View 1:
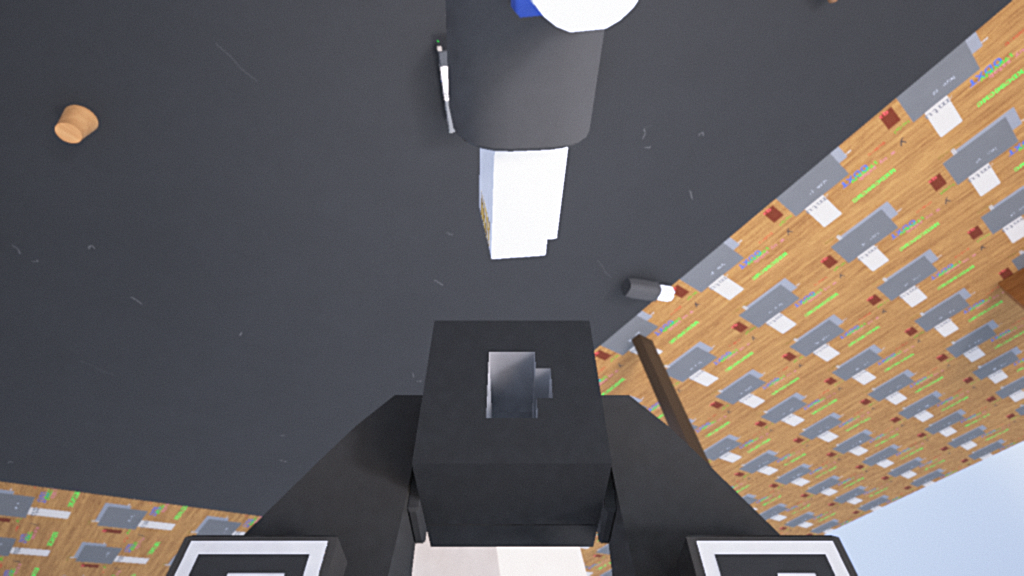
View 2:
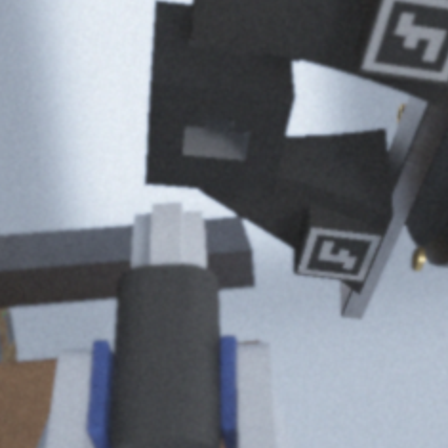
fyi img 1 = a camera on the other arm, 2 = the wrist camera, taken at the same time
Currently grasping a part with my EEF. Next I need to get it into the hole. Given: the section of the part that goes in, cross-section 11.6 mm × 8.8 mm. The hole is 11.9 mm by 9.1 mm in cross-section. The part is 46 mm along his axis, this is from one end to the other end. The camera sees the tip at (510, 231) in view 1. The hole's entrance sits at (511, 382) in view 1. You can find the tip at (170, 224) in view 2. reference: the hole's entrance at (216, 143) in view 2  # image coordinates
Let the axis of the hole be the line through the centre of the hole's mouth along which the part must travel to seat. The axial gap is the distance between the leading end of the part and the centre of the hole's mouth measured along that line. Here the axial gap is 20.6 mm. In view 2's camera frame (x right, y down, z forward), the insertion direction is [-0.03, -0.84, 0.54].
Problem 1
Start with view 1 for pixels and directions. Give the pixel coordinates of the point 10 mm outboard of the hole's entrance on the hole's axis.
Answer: (511, 333)
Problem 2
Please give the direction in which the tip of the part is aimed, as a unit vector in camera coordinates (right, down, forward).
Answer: [-0.05, 0.76, 0.65]
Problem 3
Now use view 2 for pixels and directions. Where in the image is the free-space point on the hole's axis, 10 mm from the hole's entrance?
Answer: (216, 182)
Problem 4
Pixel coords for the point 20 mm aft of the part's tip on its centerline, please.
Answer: (168, 315)
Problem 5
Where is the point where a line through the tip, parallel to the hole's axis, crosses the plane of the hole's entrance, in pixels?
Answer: (172, 140)
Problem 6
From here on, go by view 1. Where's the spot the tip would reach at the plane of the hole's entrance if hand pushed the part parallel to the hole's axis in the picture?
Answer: (510, 341)
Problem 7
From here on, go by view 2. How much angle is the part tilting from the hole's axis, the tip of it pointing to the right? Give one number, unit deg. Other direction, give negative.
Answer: 0
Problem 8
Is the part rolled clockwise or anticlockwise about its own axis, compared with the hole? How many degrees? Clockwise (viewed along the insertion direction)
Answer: 10° anticlockwise
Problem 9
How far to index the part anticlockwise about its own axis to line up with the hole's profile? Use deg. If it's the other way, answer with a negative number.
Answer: -10
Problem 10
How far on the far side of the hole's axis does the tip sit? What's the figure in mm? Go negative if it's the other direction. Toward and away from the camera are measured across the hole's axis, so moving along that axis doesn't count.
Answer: -1
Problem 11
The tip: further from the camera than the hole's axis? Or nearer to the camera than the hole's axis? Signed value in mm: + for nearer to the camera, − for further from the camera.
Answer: +1
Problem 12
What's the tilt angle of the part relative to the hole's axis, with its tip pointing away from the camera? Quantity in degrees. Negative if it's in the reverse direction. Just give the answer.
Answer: +3
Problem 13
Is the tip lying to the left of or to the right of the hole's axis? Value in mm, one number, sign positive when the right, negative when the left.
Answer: -8
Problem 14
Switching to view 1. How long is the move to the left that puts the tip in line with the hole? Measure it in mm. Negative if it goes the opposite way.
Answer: 0
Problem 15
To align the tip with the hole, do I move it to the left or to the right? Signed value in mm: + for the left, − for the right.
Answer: 0
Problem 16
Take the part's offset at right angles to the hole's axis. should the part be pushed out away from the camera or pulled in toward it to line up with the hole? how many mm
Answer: pulled in toward the camera, 8 mm
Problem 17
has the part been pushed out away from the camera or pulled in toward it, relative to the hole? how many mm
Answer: pushed out away from the camera, 8 mm
